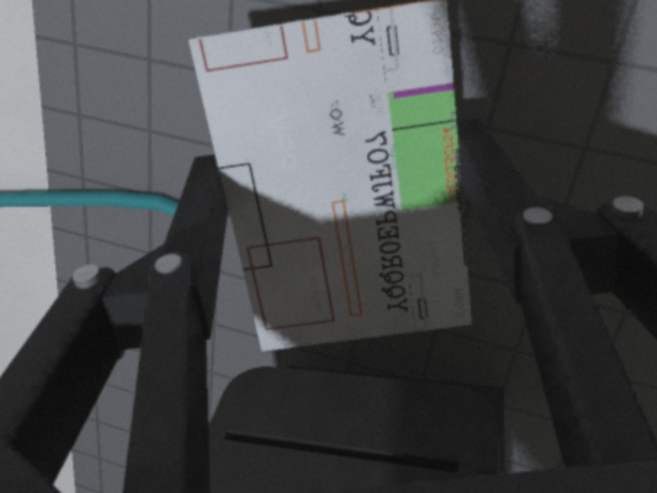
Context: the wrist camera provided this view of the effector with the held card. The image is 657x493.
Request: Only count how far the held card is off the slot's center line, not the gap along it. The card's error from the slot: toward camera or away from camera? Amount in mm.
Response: Away from camera, 21.9 mm.

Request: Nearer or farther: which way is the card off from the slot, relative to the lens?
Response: Farther

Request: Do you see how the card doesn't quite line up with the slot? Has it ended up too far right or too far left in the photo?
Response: It's ended up too far right.

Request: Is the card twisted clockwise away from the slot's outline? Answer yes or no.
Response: No

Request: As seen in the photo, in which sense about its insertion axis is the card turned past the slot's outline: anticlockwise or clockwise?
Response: anticlockwise

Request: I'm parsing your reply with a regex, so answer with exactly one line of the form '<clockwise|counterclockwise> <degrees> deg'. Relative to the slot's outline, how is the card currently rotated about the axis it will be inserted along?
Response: counterclockwise 15 deg
